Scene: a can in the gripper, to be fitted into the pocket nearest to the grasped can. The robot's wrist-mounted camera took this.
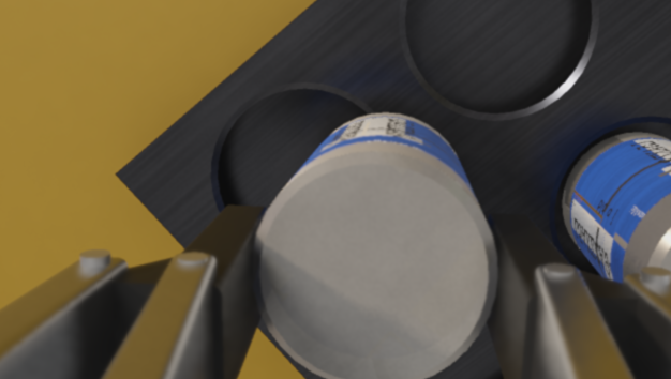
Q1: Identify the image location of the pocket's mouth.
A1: (306, 178)
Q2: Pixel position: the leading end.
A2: (385, 192)
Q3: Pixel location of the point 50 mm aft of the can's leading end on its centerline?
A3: (380, 231)
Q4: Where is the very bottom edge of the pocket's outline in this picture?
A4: (308, 263)
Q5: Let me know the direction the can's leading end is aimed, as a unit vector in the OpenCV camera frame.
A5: [0.03, -0.21, 0.98]
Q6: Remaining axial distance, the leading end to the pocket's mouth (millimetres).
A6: Can't tell exactly when looking along the axis: roughly 15 to 42 mm. A side view would help.
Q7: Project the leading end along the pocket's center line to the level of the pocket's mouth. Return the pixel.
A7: (384, 177)
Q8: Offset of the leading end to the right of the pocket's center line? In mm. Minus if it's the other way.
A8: +25
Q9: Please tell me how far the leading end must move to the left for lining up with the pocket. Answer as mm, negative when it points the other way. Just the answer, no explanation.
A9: +25
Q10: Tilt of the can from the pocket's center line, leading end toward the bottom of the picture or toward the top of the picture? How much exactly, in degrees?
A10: Down, 3°
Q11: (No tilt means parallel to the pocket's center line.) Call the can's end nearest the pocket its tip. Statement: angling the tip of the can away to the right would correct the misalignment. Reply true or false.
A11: false
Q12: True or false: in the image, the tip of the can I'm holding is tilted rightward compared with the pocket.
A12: True
